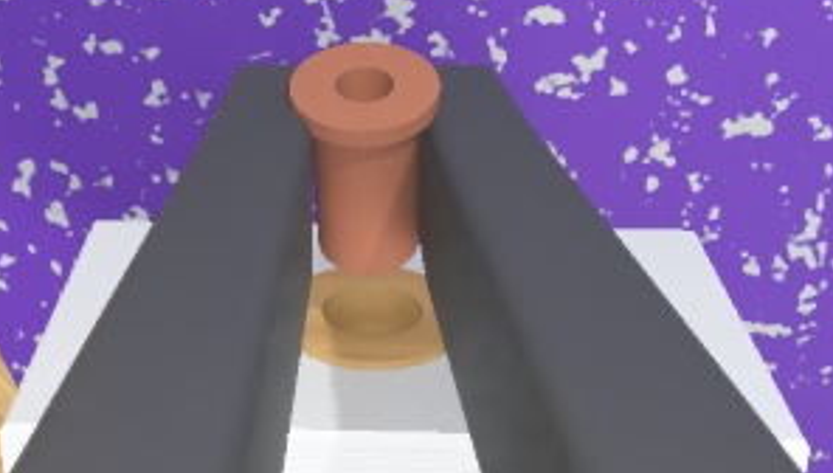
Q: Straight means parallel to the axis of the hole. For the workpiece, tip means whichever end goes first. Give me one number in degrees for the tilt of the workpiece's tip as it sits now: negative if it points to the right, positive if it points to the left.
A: -1.8°
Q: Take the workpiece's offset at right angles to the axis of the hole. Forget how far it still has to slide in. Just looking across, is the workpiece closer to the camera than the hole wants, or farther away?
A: closer
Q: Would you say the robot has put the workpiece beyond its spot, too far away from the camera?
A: No
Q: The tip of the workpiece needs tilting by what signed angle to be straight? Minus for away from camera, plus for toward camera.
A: +15.9°
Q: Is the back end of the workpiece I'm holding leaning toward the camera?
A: Yes.
